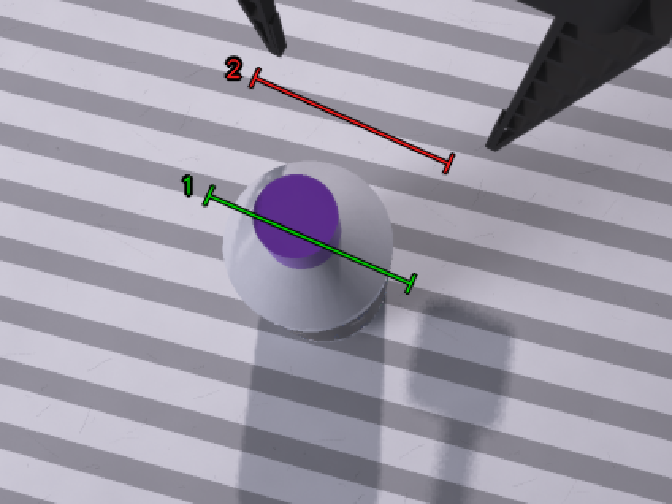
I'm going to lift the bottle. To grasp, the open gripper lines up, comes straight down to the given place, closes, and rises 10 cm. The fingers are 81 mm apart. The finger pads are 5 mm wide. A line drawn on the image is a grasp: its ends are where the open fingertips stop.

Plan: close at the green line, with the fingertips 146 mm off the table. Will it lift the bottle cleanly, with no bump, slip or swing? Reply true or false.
true
